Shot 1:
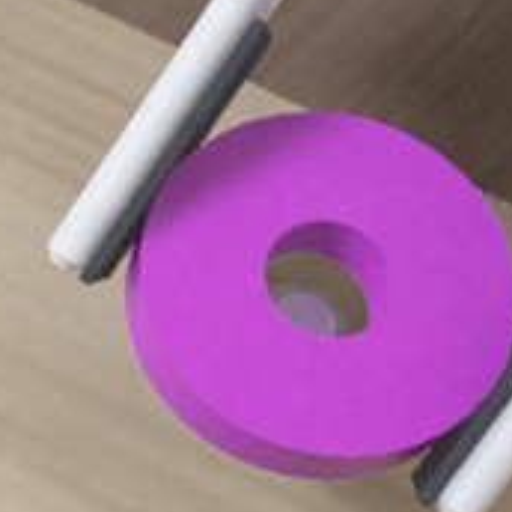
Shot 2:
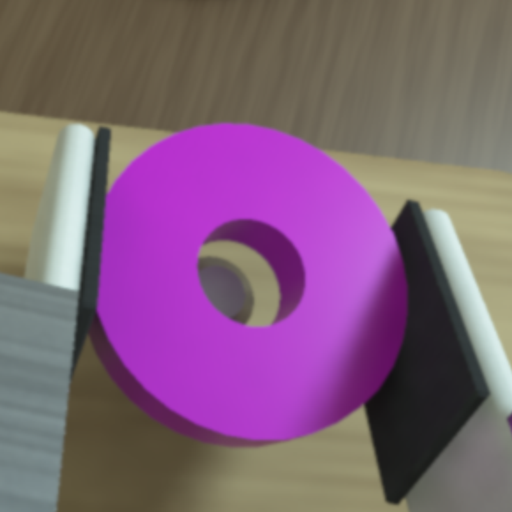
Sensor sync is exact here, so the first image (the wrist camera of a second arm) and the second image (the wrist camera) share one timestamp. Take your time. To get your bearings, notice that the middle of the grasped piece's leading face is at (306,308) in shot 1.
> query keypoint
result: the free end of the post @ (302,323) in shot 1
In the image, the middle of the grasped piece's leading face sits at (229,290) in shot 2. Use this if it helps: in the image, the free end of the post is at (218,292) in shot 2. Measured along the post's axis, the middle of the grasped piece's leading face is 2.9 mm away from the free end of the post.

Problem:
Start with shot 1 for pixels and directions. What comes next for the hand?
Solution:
It's lined up and straight, so guide it straight on.
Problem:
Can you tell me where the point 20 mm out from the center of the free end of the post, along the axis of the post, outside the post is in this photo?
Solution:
(354,255)
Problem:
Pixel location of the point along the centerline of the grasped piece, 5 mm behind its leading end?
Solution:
(318,291)
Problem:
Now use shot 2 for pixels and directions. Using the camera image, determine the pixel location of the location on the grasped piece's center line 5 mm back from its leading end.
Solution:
(241,280)
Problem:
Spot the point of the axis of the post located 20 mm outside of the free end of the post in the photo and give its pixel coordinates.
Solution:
(271,246)
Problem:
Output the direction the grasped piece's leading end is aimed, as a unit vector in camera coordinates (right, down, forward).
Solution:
[-0.14, 0.35, 0.93]
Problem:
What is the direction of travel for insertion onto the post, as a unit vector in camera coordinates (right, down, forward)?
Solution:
[-0.14, 0.35, 0.93]
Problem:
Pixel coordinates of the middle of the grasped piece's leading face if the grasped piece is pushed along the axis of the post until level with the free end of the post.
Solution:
(222,296)
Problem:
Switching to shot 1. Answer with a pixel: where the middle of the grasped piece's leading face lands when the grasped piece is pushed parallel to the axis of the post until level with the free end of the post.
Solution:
(299,317)
